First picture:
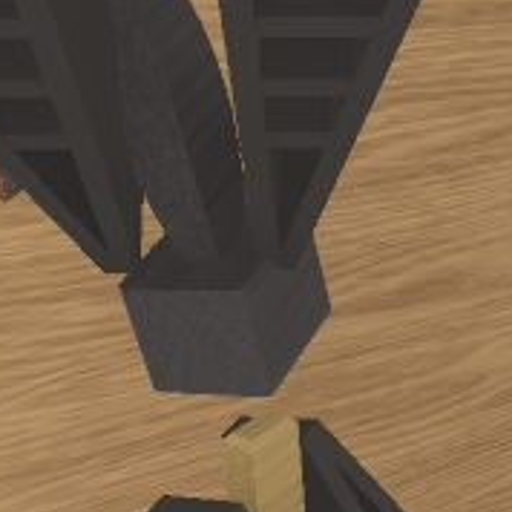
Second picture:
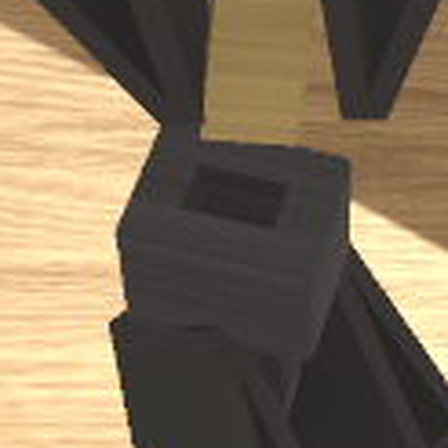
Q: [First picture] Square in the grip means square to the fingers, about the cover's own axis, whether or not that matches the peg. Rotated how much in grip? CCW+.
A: -22.2°
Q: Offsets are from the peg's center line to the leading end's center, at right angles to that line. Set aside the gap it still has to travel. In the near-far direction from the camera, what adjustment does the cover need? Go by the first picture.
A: Move it nearer the camera.
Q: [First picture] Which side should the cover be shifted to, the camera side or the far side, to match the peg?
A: The camera side, 1.1 mm.
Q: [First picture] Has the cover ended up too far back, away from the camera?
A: Yes
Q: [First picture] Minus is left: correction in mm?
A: 0.8 mm
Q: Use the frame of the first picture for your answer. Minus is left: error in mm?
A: -0.8 mm
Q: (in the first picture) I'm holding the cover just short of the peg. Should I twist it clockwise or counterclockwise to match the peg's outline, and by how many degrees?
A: Clockwise, 17.3 degrees.
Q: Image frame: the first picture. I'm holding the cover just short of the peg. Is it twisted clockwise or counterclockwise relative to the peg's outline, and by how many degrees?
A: Counterclockwise, 17.3 degrees.
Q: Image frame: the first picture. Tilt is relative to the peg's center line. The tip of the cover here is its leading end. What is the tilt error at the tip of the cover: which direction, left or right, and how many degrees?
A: Right, 9.5°
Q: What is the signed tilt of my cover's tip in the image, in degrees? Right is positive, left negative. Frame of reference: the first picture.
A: 9.5°
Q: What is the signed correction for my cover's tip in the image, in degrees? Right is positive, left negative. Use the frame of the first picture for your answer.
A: -9.5°
